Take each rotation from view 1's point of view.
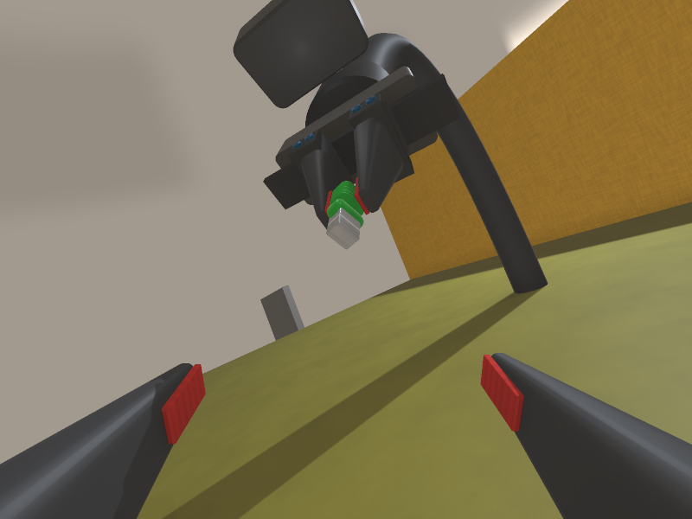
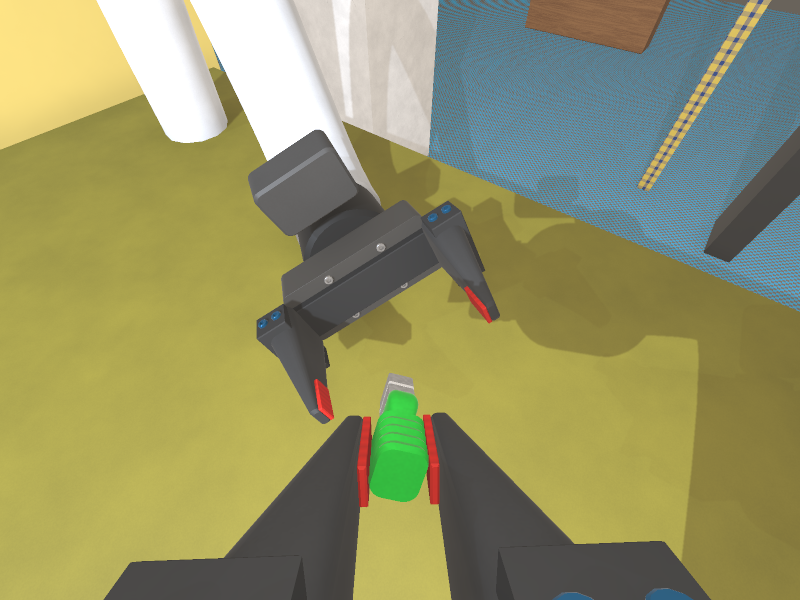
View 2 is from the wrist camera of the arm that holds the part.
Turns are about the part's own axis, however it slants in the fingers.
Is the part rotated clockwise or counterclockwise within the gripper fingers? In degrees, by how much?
counterclockwise, 17°
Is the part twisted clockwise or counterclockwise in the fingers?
counterclockwise
